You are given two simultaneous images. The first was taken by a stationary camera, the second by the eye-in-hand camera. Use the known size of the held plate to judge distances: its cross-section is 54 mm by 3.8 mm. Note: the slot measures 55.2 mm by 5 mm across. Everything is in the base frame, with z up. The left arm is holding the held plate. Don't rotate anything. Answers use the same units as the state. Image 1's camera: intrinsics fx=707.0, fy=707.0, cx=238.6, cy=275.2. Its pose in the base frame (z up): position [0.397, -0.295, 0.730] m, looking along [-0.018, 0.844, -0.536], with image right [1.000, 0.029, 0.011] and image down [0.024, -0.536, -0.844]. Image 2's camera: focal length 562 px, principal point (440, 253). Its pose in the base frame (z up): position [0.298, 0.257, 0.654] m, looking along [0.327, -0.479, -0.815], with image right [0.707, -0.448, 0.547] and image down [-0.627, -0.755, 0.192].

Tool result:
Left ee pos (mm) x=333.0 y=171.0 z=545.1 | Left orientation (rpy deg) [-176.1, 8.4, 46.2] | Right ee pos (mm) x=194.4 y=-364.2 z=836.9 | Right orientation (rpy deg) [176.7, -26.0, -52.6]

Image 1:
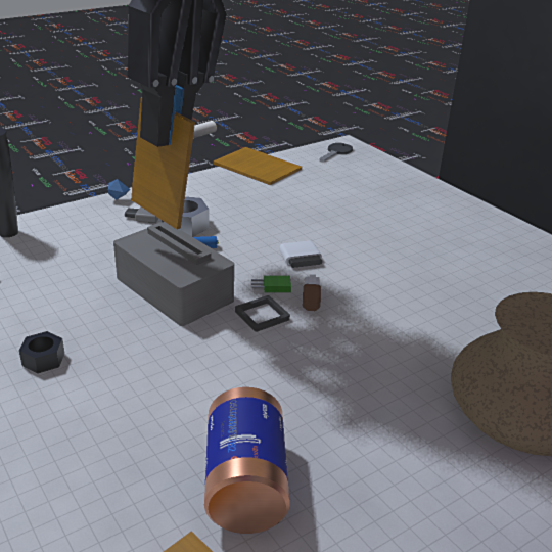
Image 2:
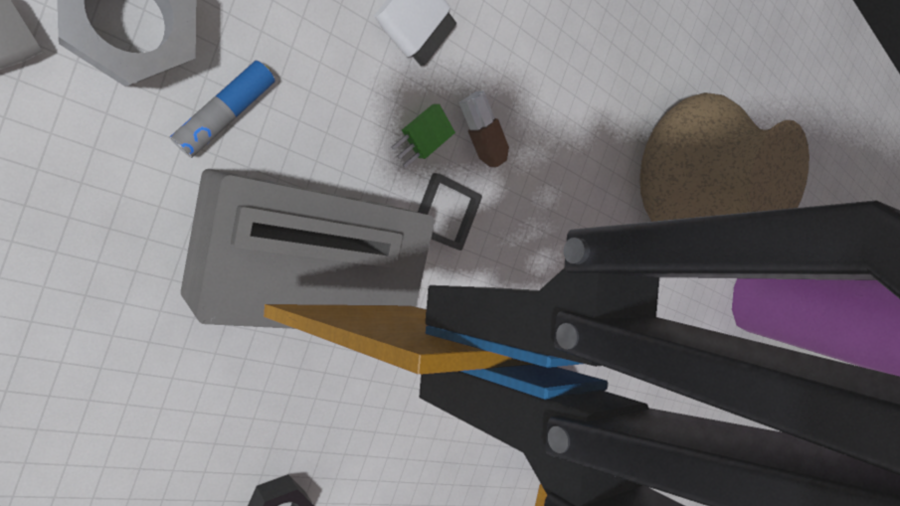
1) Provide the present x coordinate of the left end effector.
333.0 mm
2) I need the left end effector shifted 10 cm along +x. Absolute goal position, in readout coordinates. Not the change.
x=433.0 y=171.0 z=545.1
